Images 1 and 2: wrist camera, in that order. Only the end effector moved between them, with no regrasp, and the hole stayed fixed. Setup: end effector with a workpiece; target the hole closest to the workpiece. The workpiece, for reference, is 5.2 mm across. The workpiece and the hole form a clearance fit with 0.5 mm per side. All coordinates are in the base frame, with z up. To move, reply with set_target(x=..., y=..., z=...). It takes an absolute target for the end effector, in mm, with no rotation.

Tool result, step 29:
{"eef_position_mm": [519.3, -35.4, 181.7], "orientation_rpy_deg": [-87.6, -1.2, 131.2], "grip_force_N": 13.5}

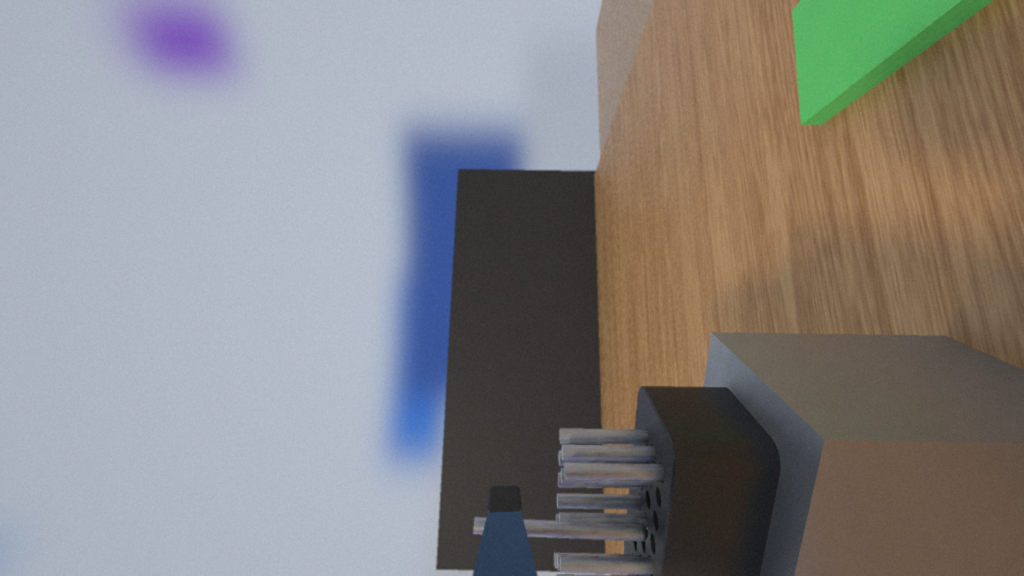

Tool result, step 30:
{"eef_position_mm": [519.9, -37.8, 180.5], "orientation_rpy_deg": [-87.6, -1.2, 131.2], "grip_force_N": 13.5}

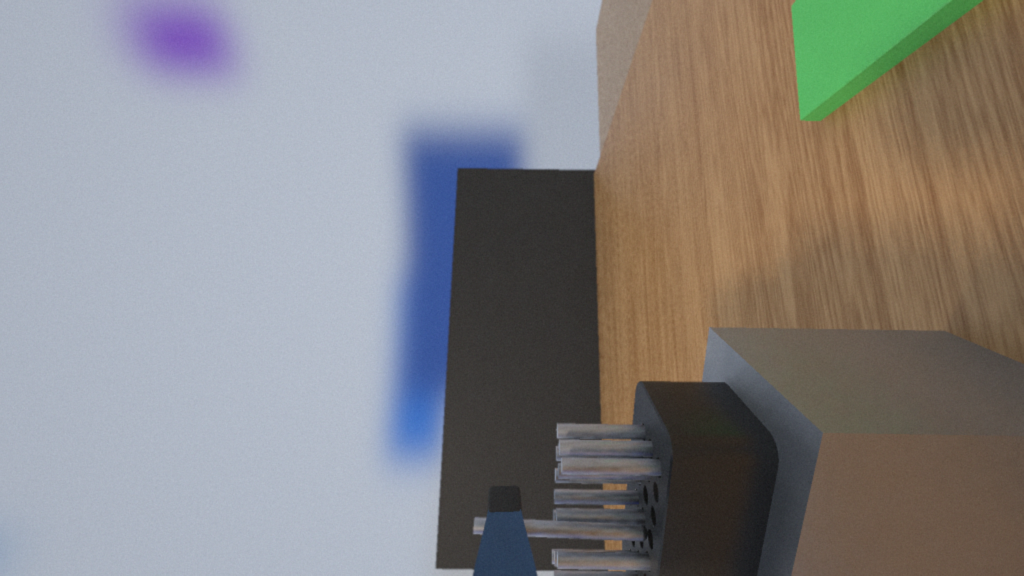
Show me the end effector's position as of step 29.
[519.3, -35.4, 181.7]

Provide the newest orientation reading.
[-87.6, -1.2, 131.2]
